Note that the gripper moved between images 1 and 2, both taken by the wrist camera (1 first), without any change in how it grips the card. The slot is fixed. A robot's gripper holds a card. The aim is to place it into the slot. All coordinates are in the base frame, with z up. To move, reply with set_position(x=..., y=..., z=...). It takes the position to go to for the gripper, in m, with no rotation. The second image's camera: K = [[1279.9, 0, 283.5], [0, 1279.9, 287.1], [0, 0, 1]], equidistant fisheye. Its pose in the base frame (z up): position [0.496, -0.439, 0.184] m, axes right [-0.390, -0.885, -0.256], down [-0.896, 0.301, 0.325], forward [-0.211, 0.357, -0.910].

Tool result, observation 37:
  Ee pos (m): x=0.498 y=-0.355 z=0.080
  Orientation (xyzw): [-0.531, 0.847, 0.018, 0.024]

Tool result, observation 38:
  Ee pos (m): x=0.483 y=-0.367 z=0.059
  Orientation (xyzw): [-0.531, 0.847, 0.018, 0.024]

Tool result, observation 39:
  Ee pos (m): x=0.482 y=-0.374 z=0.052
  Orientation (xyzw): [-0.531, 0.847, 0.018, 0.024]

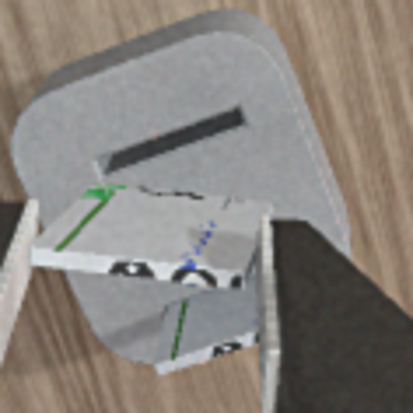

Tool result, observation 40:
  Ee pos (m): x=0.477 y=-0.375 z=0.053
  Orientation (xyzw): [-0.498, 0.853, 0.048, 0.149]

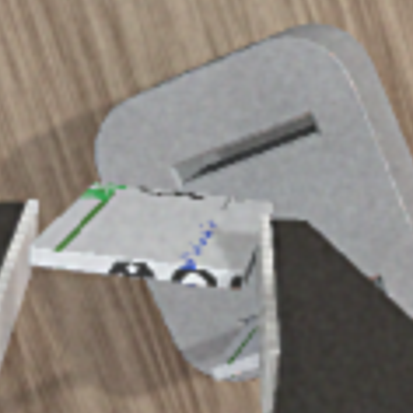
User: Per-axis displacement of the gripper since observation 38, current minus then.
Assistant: x=-0.006 y=-0.008 z=-0.006
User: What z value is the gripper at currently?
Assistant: 0.053 m
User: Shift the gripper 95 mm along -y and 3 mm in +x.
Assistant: set_position(x=0.480, y=-0.470, z=0.053)
